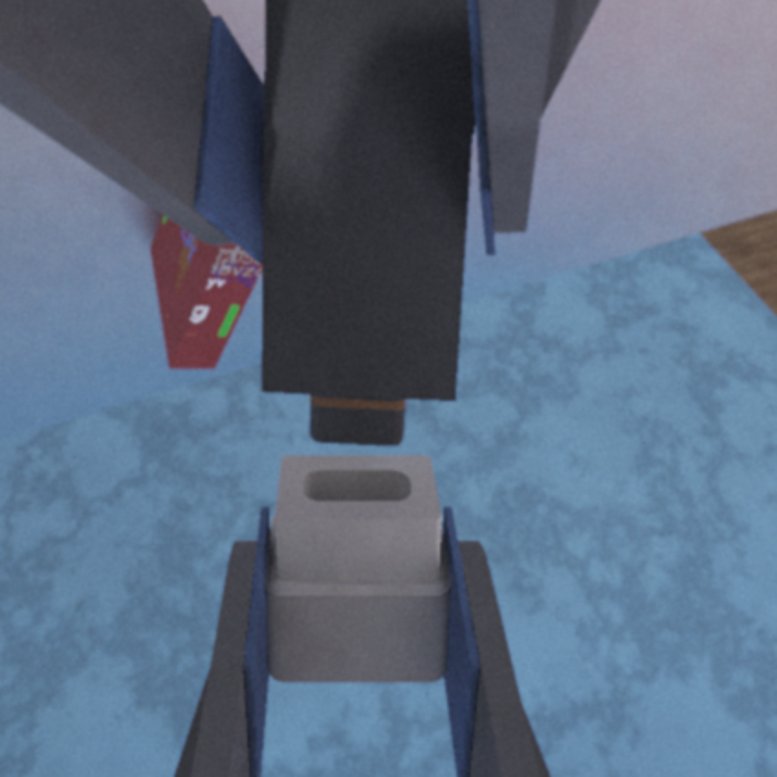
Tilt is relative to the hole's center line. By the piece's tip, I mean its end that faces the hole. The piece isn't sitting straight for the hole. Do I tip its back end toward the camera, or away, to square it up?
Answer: Toward
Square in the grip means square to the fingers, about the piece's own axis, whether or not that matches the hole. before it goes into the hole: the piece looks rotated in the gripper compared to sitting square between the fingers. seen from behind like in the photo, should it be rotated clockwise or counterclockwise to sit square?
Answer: clockwise
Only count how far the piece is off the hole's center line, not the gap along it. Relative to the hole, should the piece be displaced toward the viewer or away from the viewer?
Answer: Toward the viewer
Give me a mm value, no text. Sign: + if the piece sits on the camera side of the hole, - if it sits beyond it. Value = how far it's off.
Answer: -1.8
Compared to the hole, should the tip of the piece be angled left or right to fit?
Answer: Right.
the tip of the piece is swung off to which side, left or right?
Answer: left
